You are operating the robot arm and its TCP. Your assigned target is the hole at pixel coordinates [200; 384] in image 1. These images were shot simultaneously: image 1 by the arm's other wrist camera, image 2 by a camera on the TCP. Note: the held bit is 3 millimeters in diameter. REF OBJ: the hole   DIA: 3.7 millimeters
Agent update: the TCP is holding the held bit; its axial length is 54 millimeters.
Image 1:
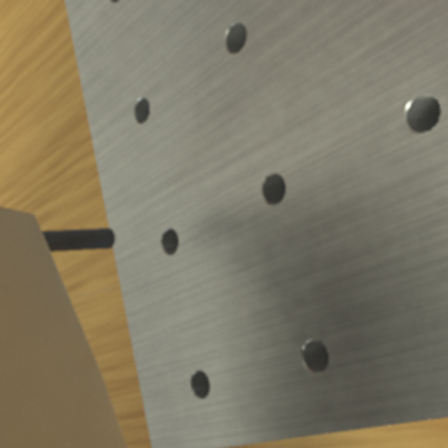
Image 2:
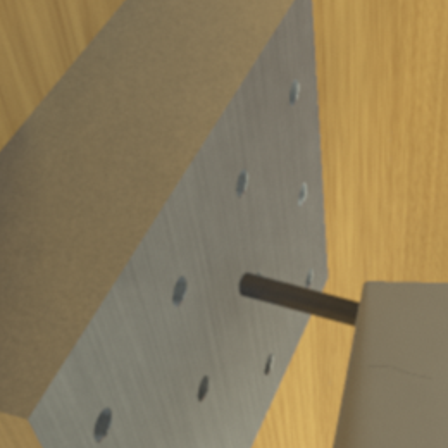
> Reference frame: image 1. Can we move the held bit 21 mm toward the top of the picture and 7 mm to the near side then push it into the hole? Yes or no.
No. That move goes the wrong way. Move the held bit 21 mm toward the bottom of the picture and 7 mm to the near side. Then guide it straight in.
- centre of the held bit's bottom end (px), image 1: (110, 238)
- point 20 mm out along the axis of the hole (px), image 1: (73, 396)
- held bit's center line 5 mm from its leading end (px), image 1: (80, 239)
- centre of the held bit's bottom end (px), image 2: (242, 283)
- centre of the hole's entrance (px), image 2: (103, 425)
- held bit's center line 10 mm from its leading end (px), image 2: (320, 304)
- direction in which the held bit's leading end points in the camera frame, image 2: [-0.95, -0.26, 0.17]
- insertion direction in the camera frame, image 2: [-0.96, -0.23, 0.16]
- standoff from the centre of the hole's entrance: 8 mm
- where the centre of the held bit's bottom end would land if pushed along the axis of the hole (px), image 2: (181, 268)
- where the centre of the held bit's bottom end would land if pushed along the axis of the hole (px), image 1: (156, 237)
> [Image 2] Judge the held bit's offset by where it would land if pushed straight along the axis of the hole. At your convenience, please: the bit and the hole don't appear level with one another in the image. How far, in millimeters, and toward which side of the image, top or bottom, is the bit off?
Toward the top, 20 mm
